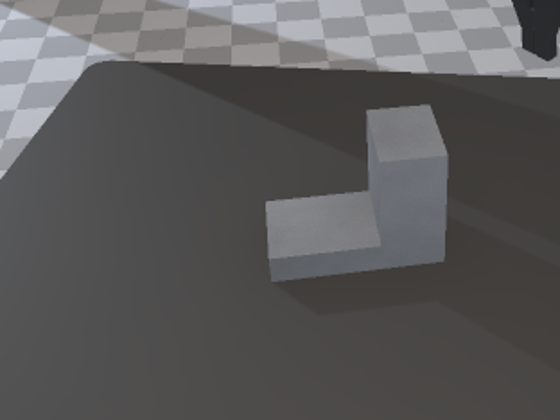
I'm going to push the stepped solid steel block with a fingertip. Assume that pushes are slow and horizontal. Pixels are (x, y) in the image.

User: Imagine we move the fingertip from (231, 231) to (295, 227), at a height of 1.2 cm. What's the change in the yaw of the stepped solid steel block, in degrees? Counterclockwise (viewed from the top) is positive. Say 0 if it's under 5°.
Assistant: 0

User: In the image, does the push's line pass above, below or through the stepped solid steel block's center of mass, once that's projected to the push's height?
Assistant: Through it

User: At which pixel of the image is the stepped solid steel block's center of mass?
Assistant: (382, 200)

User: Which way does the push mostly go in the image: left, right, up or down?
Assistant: right
